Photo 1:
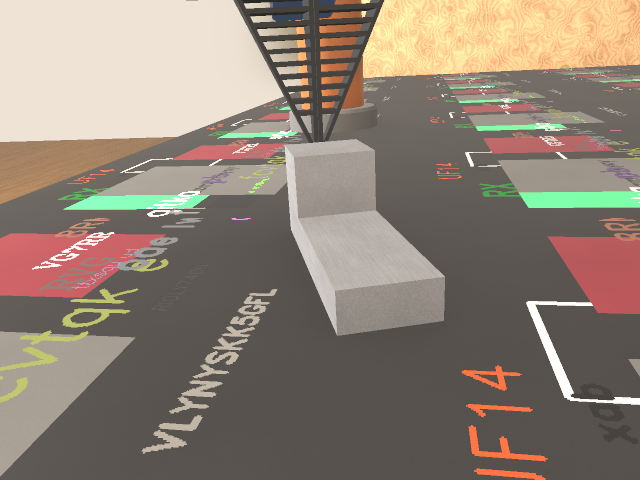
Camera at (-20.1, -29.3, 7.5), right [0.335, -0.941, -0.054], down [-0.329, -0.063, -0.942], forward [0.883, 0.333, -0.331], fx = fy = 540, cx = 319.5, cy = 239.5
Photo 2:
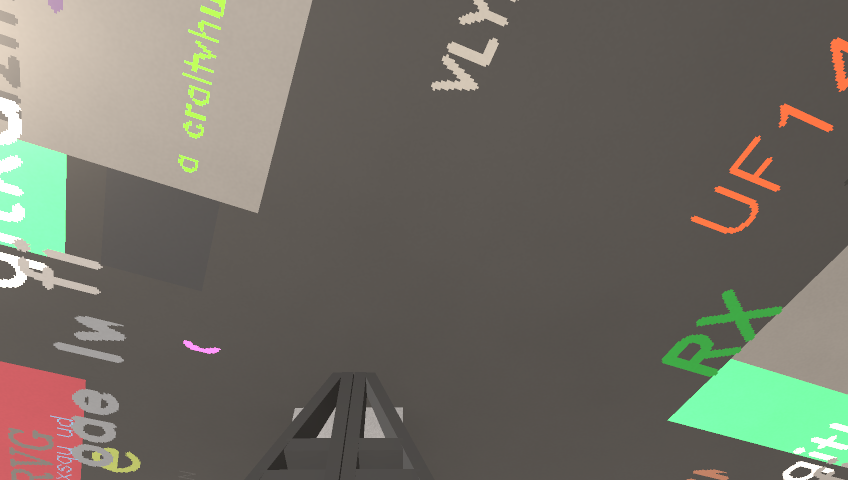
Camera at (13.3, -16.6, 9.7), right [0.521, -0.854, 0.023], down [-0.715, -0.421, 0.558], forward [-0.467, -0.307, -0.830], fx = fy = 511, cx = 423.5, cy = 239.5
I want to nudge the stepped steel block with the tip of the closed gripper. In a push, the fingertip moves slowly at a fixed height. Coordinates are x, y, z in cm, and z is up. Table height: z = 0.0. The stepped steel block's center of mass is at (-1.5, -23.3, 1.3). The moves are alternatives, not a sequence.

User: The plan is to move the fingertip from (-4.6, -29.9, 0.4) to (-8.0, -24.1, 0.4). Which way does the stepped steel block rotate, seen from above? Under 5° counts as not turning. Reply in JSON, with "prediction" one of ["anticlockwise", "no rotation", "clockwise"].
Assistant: {"prediction": "clockwise"}

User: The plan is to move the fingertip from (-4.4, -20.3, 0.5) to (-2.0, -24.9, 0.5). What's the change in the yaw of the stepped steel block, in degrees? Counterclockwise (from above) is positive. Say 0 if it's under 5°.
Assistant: 41

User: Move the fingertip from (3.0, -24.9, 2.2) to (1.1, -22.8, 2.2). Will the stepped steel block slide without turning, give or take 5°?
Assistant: No.
